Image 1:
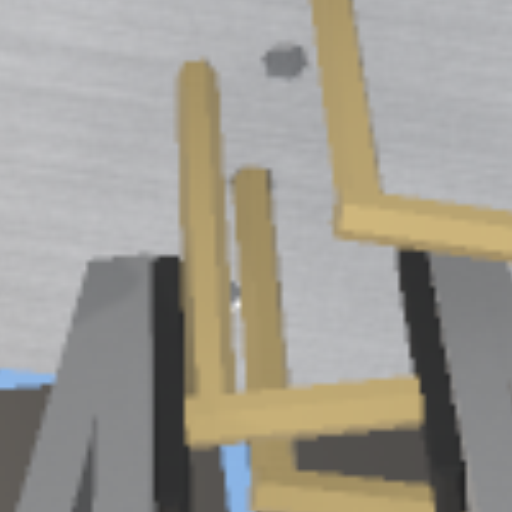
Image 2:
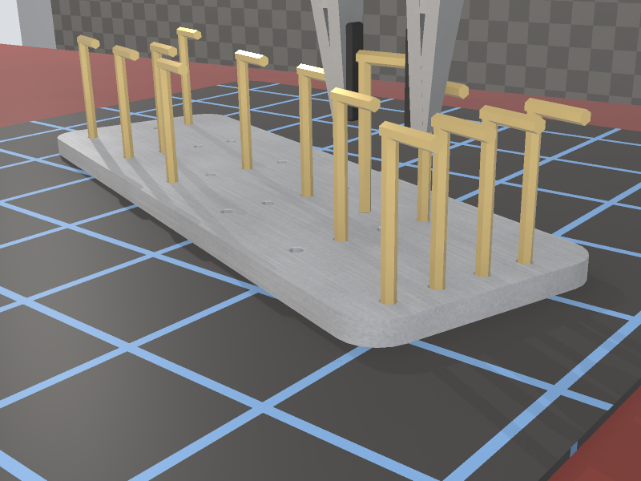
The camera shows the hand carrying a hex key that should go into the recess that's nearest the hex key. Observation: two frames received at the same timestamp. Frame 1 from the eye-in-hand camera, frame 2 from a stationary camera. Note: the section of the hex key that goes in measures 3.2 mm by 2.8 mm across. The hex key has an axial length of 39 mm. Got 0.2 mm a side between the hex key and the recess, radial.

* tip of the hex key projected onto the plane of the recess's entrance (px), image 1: [195, 54]
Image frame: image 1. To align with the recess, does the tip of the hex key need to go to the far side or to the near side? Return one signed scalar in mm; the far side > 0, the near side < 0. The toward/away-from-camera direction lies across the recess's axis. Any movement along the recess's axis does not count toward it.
1.5
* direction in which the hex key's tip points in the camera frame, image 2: [0.01, 0.94, 0.34]
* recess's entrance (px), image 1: [285, 63]
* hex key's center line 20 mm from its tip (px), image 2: [365, 130]
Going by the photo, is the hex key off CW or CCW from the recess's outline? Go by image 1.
It's off 17° CCW.
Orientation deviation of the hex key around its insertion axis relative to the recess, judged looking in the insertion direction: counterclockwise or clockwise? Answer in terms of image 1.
counterclockwise
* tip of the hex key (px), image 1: [196, 74]
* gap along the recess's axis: 2.6 mm
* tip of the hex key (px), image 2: [364, 211]
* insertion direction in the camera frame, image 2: [0.02, 0.94, 0.34]
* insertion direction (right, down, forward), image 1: [-0.07, -0.54, 0.84]
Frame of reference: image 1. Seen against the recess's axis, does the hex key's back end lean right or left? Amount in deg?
0°
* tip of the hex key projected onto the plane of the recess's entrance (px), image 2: [364, 221]
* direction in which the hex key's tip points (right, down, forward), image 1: [-0.07, -0.53, 0.84]
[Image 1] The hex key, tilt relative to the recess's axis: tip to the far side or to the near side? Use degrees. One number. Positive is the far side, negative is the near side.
0
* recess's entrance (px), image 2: [383, 229]
